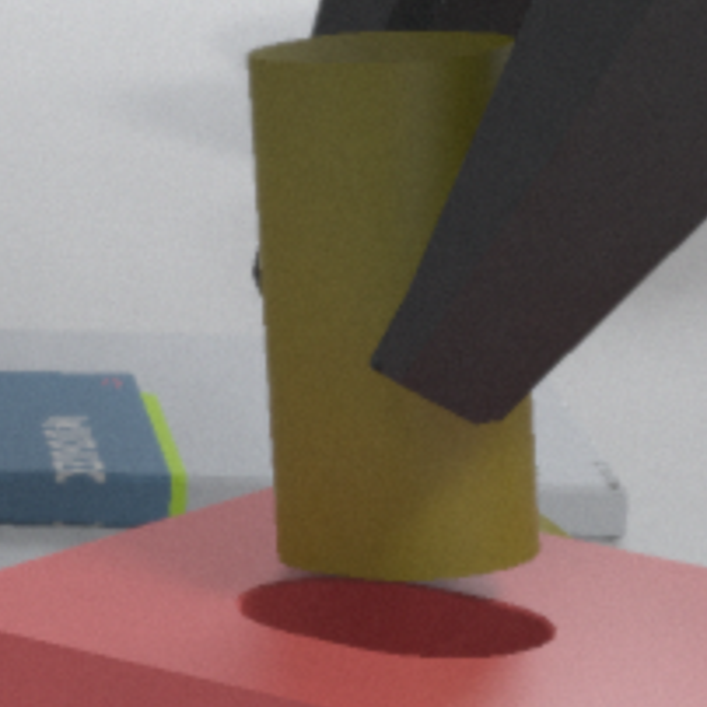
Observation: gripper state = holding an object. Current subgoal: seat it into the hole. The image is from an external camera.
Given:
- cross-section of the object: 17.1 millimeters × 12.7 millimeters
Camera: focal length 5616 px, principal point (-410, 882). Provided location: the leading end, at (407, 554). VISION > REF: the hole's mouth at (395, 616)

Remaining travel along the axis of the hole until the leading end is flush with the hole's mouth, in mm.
1.9 mm

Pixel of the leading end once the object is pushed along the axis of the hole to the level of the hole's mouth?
(405, 584)

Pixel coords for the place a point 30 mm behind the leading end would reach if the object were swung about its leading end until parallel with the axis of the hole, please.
(442, 69)

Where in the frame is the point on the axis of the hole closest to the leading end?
(397, 585)

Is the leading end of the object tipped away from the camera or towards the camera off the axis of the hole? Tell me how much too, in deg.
towards, 1.9°

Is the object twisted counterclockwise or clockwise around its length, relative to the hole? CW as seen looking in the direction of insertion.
clockwise

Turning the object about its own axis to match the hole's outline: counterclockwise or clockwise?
counterclockwise

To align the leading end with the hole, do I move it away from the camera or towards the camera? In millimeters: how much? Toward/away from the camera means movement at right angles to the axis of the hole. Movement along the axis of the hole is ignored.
towards, 7.8 mm

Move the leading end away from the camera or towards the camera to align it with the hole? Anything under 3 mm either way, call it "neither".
towards

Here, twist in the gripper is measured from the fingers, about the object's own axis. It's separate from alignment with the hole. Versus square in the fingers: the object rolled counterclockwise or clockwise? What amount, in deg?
counterclockwise, 29.0°

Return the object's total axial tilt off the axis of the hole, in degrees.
7.2°
